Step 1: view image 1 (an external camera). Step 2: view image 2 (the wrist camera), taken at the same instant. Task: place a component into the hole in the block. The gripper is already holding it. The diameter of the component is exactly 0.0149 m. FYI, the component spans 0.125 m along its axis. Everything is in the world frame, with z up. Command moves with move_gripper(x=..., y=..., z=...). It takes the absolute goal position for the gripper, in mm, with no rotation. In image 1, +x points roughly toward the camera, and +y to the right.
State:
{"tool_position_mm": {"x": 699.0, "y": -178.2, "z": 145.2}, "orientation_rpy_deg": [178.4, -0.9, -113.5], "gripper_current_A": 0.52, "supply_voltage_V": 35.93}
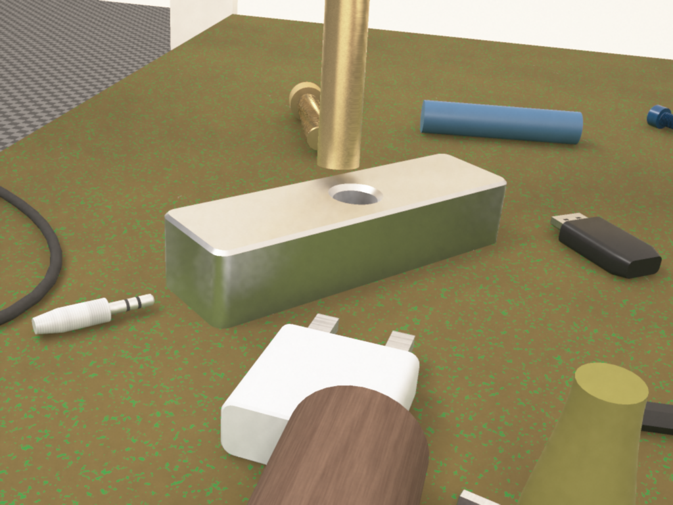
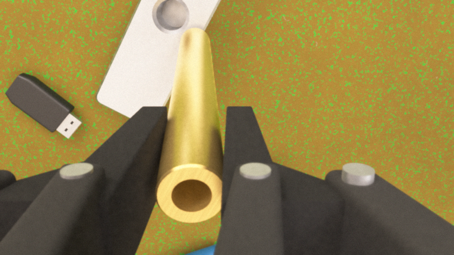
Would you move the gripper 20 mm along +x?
move_gripper(x=719.0, y=-178.2, z=145.2)
